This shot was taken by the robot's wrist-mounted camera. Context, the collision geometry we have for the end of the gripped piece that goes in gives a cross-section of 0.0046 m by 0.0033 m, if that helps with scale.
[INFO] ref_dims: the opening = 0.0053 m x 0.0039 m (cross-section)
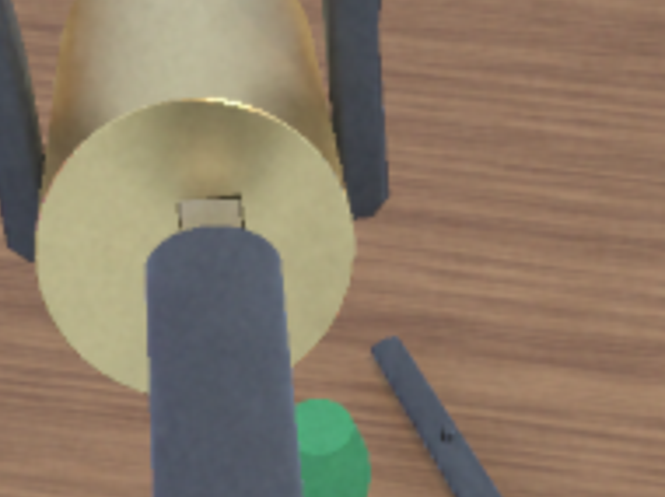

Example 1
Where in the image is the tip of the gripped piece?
(209, 211)
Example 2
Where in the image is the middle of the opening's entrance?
(211, 221)
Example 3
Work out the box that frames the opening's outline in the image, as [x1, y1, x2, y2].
[176, 194, 246, 247]
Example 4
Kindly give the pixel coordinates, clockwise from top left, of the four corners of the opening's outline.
(176, 202), (241, 194), (246, 239), (182, 247)
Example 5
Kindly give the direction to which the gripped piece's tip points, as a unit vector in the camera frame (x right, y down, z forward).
[0.02, -0.55, 0.84]
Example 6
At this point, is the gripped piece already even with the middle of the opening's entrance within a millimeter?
Yes
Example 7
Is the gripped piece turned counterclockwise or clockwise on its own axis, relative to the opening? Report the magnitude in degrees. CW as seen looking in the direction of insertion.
Clockwise, 5.1°
